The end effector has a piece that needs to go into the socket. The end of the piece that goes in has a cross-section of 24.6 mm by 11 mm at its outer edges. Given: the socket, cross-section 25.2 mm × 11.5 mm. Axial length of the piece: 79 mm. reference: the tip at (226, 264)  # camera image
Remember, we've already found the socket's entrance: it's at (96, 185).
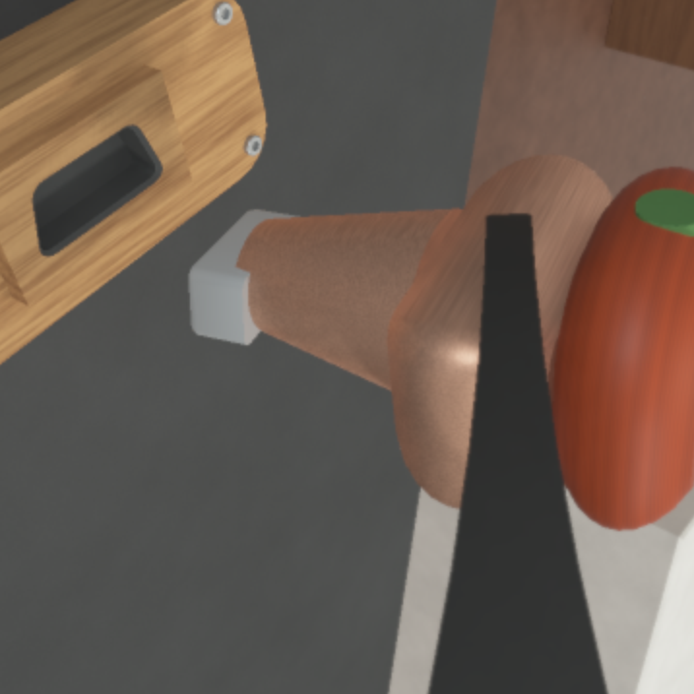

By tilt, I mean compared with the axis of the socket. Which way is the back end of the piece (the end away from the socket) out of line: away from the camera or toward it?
Away from the camera

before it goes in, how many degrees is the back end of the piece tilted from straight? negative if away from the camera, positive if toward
-8°

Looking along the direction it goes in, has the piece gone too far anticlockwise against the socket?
No

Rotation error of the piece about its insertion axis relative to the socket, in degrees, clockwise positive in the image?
+6

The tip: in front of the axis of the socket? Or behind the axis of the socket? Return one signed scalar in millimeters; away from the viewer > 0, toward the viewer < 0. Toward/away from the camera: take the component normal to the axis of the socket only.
8.3

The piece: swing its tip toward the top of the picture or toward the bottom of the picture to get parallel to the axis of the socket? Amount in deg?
up, 11 deg

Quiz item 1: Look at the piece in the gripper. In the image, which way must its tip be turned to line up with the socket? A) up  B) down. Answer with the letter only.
A

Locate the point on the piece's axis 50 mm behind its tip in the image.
(520, 320)

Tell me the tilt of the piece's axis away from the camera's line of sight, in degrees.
60 deg

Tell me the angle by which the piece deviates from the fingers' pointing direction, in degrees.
72 deg

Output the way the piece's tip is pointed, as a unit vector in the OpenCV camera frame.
[-0.95, -0.16, 0.27]

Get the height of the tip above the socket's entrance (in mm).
24.3 mm

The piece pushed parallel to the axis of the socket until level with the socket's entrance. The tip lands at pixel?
(121, 219)
